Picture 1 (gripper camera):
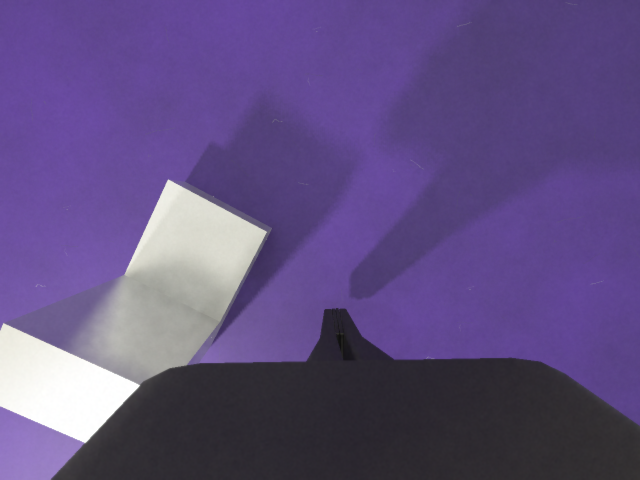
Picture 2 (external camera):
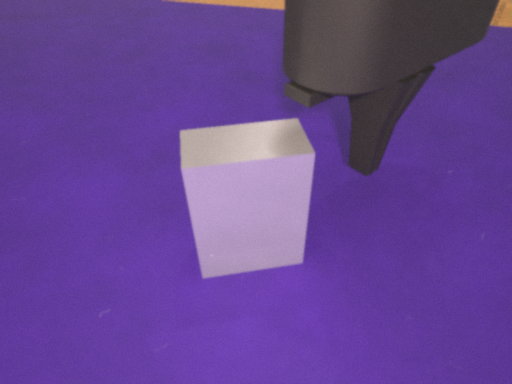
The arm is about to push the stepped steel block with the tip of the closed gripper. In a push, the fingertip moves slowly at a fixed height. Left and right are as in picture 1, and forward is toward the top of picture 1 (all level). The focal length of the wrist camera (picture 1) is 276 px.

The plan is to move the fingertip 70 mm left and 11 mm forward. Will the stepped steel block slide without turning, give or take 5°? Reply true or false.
true

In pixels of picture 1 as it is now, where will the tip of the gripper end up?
(203, 302)

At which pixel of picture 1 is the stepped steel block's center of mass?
(161, 307)

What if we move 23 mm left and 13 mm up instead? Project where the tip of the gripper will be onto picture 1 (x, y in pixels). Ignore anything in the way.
(290, 332)
